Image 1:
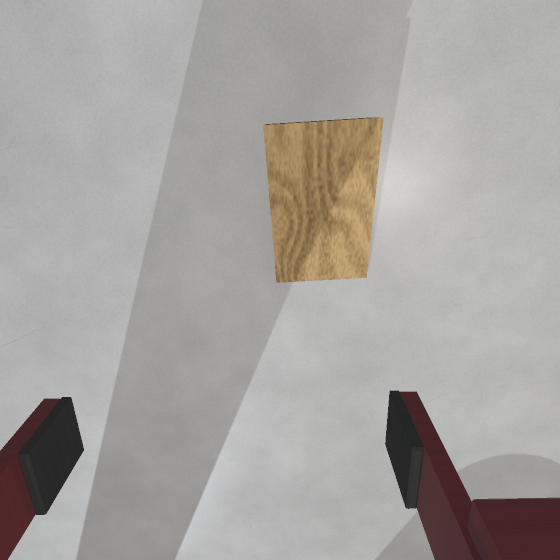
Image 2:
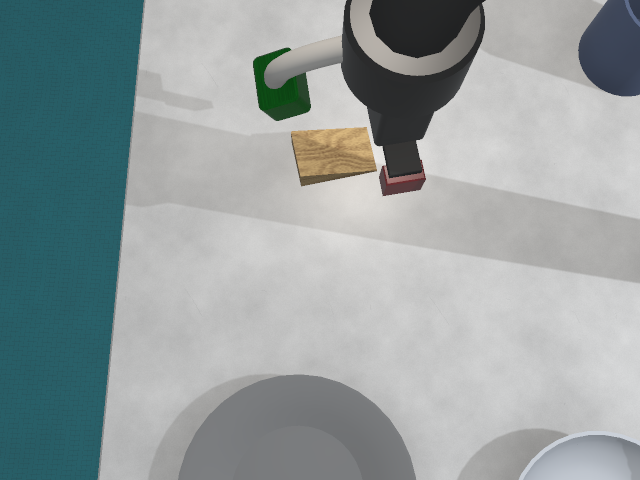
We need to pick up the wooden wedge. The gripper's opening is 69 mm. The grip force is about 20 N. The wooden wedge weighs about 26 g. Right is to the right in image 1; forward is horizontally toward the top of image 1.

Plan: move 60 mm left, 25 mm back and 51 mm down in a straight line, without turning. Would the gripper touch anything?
No.
